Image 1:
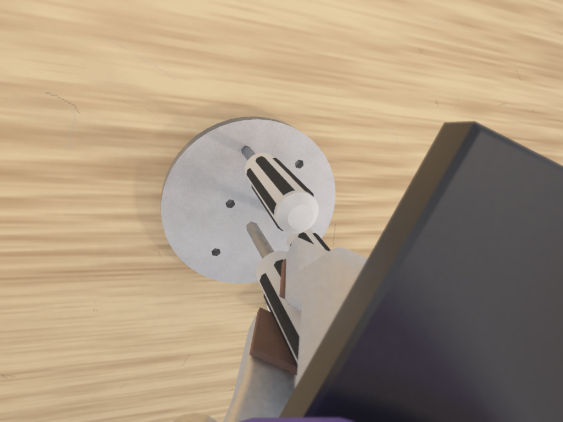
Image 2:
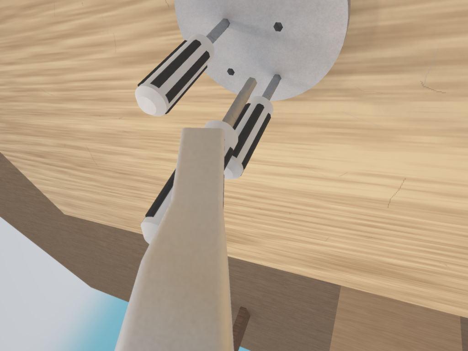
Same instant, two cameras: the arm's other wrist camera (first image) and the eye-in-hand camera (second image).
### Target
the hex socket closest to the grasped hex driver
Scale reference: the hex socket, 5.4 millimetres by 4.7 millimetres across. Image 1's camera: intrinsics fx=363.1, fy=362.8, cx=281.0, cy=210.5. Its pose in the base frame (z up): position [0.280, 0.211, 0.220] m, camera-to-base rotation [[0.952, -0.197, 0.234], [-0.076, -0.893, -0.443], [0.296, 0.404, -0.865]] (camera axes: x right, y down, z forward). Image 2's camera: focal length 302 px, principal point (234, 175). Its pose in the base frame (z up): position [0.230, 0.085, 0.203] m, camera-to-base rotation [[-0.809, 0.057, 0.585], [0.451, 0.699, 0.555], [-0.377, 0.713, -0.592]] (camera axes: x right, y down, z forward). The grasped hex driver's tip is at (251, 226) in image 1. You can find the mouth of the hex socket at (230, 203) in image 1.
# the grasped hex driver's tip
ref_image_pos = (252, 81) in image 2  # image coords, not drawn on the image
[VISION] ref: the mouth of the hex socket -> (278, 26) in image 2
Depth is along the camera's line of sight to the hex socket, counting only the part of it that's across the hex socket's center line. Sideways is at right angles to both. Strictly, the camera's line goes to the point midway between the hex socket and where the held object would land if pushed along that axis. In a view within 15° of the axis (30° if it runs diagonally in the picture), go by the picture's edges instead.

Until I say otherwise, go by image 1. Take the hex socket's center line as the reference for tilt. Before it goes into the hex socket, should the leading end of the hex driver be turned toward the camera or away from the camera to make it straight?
toward
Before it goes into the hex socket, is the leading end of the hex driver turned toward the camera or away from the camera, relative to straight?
away
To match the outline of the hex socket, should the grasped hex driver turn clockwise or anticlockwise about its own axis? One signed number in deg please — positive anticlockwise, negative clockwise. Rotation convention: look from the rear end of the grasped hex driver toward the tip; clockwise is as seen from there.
+9
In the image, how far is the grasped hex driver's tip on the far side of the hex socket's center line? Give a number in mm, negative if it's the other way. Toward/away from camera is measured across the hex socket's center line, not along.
-6.0
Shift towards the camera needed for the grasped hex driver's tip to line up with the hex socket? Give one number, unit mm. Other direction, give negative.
-6.0
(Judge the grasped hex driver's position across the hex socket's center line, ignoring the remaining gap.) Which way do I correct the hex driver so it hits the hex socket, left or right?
left
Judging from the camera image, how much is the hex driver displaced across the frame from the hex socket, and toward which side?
4.3 mm toward the right
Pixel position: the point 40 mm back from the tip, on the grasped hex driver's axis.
(279, 274)
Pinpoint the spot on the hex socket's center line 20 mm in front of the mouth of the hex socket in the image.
(237, 219)
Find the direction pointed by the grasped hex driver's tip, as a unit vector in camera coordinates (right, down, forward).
[-0.31, -0.36, 0.88]
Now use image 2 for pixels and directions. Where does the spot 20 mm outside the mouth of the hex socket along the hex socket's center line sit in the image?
(266, 43)
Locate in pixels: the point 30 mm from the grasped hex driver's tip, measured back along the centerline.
(227, 122)
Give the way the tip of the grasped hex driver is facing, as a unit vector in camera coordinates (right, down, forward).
[0.37, -0.74, 0.56]
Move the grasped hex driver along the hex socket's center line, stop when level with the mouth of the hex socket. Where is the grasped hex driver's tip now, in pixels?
(278, 40)
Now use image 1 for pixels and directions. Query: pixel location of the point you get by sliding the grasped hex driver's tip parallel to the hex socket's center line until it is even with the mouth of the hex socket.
(233, 191)
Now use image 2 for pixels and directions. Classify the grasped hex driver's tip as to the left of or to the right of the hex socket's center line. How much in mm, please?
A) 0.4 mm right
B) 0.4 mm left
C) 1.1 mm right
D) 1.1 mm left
C
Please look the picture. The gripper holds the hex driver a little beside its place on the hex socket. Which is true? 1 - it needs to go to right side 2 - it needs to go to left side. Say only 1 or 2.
2
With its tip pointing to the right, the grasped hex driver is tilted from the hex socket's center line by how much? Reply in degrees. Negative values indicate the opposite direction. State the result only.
0
